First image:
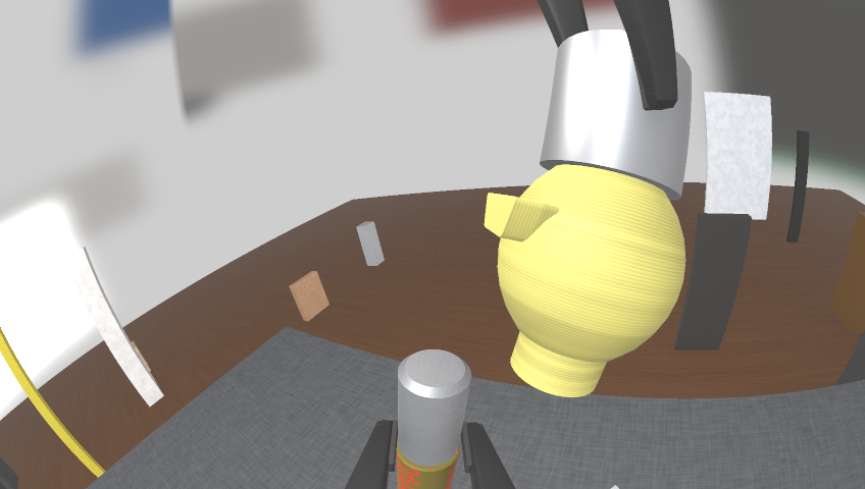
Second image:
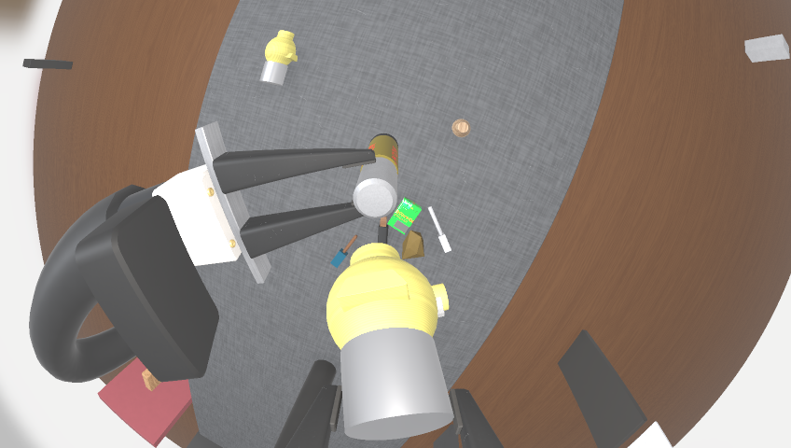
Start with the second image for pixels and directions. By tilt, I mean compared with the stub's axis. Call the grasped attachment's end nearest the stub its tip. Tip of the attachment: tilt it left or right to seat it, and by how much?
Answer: Right by 10°
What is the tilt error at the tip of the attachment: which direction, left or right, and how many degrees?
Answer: Left, 10°
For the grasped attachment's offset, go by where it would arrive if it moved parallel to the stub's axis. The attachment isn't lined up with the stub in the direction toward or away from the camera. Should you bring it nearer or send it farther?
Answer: Nearer
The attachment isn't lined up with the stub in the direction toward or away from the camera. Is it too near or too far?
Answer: Too far
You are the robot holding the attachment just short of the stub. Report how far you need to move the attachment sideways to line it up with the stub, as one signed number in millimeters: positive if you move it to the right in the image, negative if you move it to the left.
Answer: -4.0 mm
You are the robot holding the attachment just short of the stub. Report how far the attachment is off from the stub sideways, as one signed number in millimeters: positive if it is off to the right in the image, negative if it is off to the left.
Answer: +4.0 mm
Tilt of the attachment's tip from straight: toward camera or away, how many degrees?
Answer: Toward, 6°
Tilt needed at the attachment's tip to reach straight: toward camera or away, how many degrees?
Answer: Away, 6°
